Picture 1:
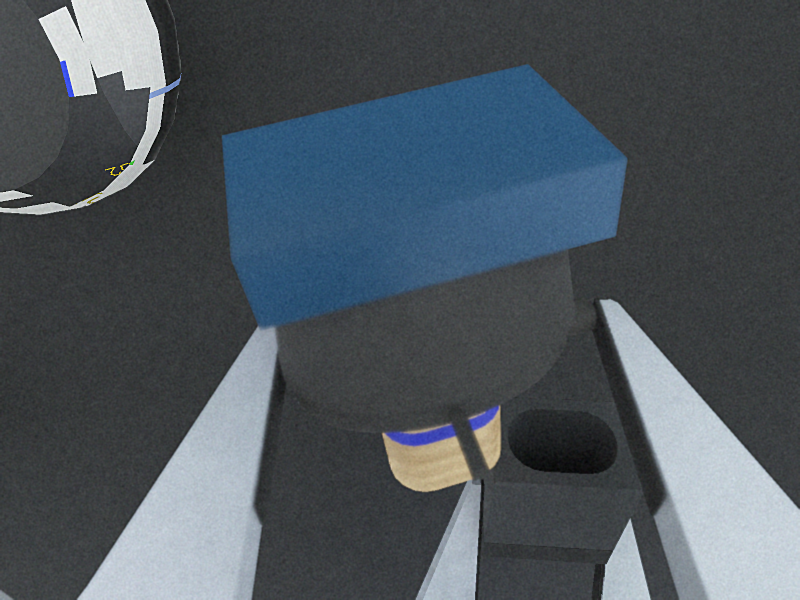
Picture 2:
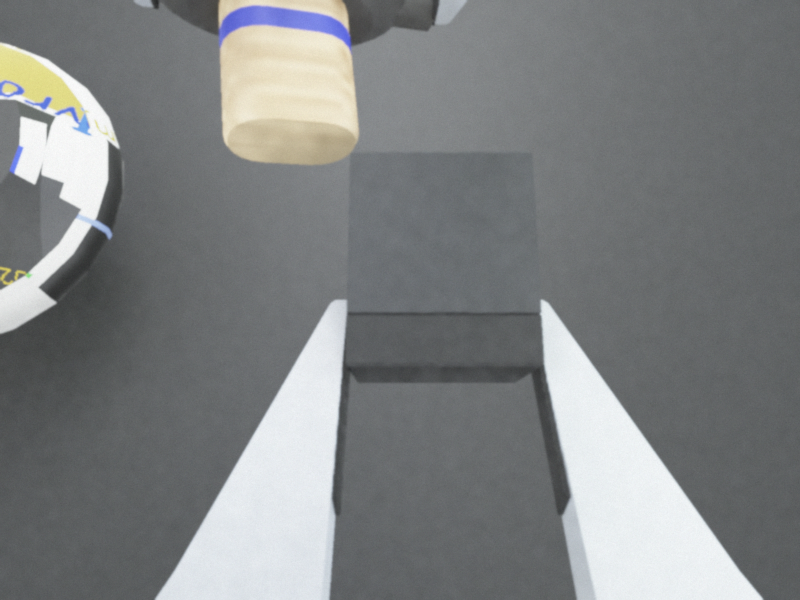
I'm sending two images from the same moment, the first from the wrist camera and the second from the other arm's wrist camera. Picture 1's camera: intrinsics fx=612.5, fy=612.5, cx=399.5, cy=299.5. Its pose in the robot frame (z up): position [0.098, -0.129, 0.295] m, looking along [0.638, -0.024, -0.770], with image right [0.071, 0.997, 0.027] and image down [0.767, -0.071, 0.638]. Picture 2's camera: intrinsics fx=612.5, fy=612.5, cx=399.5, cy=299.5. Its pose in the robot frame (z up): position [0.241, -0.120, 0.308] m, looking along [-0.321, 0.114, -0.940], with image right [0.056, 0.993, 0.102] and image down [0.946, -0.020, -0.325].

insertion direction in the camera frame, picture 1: [0.02, 0.72, 0.70]
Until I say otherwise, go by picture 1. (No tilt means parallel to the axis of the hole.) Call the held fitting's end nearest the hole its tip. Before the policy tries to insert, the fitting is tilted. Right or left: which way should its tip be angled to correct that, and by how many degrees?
Left, 6 degrees
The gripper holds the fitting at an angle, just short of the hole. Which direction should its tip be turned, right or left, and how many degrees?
Left, 6 degrees
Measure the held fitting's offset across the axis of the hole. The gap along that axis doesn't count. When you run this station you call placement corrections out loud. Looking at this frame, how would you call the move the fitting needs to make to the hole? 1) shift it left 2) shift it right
2
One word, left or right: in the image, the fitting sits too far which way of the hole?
left
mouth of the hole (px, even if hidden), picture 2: [437, 180]
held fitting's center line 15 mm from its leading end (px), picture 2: [287, 56]
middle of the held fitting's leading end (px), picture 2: [292, 143]
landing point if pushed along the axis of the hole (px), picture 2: [291, 162]
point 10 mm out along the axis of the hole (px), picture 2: [436, 123]
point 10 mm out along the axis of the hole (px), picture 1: [571, 408]
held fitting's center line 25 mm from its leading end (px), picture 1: [432, 362]
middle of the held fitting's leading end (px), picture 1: [444, 453]
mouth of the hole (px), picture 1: [562, 440]
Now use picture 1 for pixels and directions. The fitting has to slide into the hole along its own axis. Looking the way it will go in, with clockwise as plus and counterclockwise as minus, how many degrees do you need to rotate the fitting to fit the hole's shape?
+18°
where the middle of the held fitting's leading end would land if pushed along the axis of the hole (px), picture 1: [444, 462]
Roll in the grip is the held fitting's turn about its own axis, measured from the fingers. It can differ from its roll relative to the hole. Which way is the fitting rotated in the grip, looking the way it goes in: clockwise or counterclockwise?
counterclockwise
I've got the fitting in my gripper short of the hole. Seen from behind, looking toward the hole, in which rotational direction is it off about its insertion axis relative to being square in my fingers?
Counter-clockwise
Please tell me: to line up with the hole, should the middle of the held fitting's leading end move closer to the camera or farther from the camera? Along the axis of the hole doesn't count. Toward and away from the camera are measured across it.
farther
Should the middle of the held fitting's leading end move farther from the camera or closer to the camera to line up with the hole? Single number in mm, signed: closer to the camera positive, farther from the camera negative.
-10.2
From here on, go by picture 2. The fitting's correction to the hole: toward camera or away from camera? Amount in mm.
Away from camera, 4.7 mm.
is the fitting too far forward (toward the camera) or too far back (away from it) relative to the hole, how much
too far forward, 4.7 mm
